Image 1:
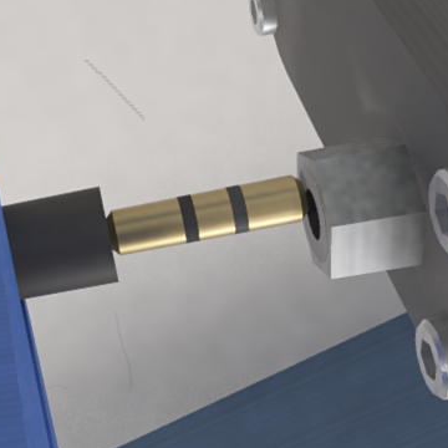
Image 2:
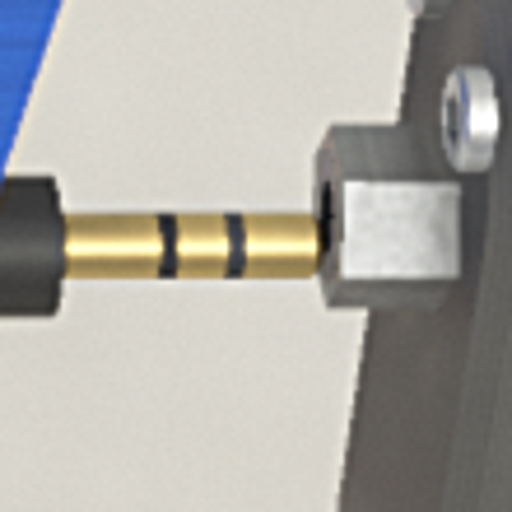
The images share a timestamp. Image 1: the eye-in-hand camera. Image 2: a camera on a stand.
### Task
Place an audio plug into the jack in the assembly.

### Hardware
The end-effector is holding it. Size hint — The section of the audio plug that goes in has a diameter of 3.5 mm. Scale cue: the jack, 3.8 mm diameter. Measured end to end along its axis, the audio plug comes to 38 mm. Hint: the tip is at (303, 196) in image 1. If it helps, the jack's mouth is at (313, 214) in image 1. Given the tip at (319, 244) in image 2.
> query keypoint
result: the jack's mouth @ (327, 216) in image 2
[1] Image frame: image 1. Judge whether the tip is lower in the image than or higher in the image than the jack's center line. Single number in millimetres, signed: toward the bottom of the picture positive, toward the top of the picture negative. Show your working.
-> Tip at (303, 196), jack at (313, 214)
Gap along the axis ≈ 0.2 mm
Pushed straight in, it lands at (305, 196)
Its miss has a component of 19.0 px toward the top of the picture
Scale that way ≈ 13.98 px/mm
Offset = 19.0 / 13.98 = 1.4 mm
=> -1.4

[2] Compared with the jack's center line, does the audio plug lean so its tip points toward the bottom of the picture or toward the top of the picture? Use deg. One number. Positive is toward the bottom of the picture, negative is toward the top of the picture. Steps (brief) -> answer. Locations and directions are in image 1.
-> Tip at (303, 196)
20 mm back along its center line: (30, 249)
If it were straight, that would be at (29, 244)
The difference has a component of 4.6 px toward the bottom of the picture
At about 13.14 px/mm, that's 4.6 / 13.14 = 0.4 mm
Its rear end leans asin(0.4 / 20) = 1° that way, so its tip points toward the top of the picture
=> -1

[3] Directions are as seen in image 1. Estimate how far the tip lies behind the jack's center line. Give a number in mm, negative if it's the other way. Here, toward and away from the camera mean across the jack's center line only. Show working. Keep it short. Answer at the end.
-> Image 1: tip at (303, 196), jack at (313, 214)
Image 2: tip at (319, 244), jack at (327, 216)
Let g be the gap along the axis, d the offset away from image 1's camera, and s the offset downward in image 1
s ≈ -1.4 mm
In image 1 it looks 0.4 mm out along the axis: 0.98 g + 0.2 d = 0.4
In image 2 it looks 1.5 mm across the axis (down is positive): 1.0 d - 0.05 s = 1.5
Solving: g = 0.1 mm, d = 1.4 mm
=> +1.4
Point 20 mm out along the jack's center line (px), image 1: (33, 262)
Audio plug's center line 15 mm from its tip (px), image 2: (33, 246)
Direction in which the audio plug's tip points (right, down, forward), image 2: [1.00, 0.00, 0.07]
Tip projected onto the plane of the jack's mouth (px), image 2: (323, 244)
